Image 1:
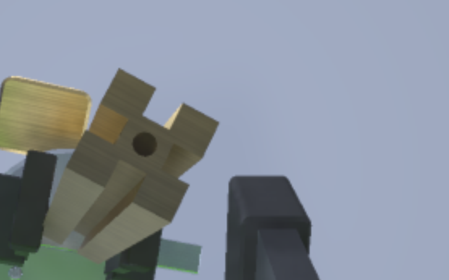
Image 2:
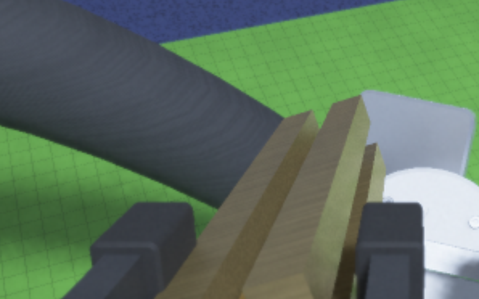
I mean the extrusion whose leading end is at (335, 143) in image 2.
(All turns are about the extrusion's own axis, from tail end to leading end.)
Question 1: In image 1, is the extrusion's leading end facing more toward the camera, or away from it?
toward
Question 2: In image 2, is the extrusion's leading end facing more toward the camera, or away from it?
away
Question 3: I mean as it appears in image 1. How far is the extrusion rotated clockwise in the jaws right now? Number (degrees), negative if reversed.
17
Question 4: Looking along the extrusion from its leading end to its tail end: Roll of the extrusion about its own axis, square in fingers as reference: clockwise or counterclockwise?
clockwise
